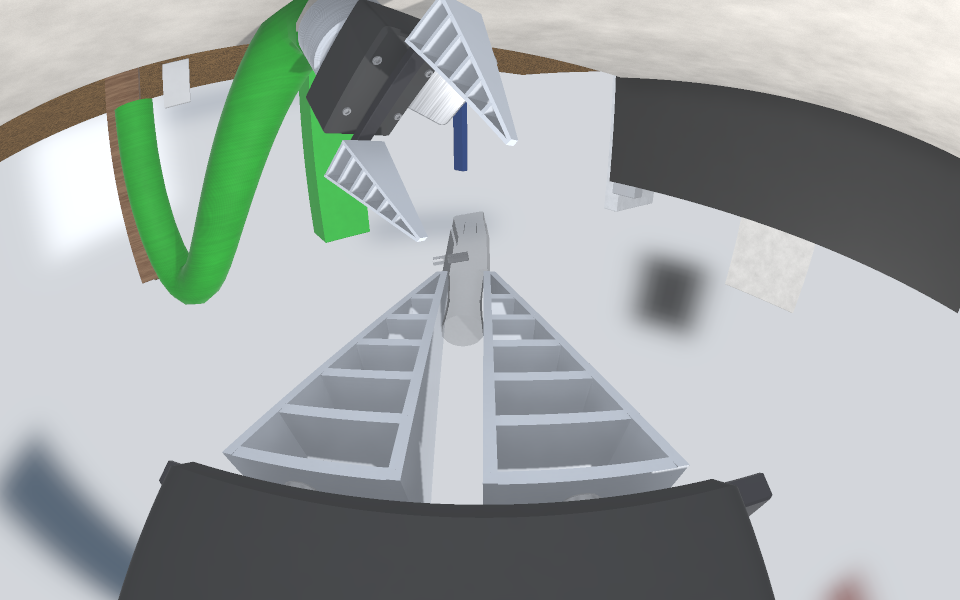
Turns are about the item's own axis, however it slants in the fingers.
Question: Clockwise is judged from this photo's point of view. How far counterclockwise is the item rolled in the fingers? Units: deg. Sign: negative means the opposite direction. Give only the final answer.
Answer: +10
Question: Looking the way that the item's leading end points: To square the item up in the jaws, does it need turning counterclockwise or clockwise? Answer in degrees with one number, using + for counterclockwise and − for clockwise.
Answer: -10
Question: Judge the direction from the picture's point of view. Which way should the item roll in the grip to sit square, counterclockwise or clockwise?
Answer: Clockwise
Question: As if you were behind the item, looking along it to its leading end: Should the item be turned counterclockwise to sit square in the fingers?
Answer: No
